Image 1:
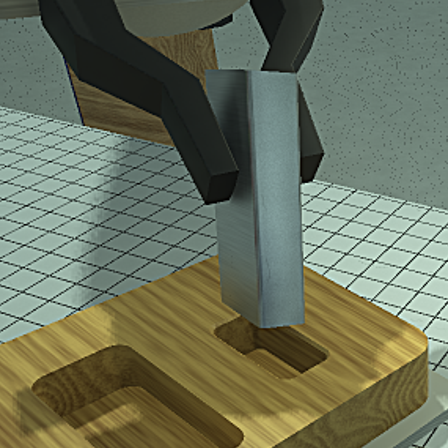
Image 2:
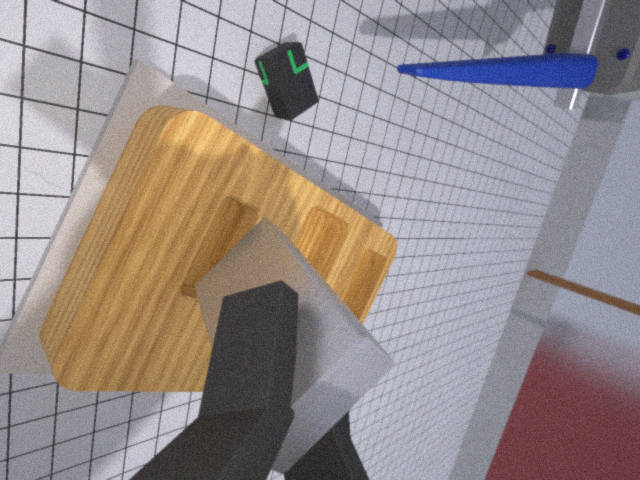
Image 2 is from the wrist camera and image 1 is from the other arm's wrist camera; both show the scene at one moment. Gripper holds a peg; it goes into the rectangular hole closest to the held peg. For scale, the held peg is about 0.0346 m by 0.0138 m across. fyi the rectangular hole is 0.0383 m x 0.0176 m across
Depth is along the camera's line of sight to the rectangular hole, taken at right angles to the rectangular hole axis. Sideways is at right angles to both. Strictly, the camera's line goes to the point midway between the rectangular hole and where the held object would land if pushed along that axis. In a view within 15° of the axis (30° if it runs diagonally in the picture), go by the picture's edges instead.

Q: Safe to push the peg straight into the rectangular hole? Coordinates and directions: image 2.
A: Not yet. Swing the peg's back end 14 degrees toward the top of the picture and 12 degrees away from the viewer, pivoting on its leading end. Turn it 15 degrees anticlockwise, as seen from its back end. Then slide it straight in.
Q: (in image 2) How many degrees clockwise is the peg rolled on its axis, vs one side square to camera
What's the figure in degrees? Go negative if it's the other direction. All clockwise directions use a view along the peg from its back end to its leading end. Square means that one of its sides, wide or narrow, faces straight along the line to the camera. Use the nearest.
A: -20
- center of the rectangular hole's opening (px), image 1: (268, 341)
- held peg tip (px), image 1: (261, 311)
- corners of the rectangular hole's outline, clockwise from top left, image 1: (208, 328), (253, 306), (330, 354), (285, 380)
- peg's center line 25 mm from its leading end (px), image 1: (257, 228)
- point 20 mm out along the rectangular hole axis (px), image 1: (259, 286)
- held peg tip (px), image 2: (243, 263)
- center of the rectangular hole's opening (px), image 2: (223, 252)
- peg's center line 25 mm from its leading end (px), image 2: (263, 301)
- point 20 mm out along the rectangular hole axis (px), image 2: (254, 272)
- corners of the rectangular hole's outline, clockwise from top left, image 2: (226, 195), (262, 213), (220, 304), (180, 295)
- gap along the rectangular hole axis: 12 mm
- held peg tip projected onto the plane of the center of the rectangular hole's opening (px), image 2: (225, 251)
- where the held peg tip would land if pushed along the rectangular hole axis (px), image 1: (267, 343)
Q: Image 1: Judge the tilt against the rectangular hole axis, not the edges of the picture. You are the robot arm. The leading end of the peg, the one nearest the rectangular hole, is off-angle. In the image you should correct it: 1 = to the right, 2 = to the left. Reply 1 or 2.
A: 1
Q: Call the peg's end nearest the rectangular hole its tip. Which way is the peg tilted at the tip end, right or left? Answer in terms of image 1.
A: Left
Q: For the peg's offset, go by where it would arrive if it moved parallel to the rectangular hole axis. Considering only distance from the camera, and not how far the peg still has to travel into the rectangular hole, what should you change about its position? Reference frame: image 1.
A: Move it farther from the camera
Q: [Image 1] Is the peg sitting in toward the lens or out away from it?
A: in
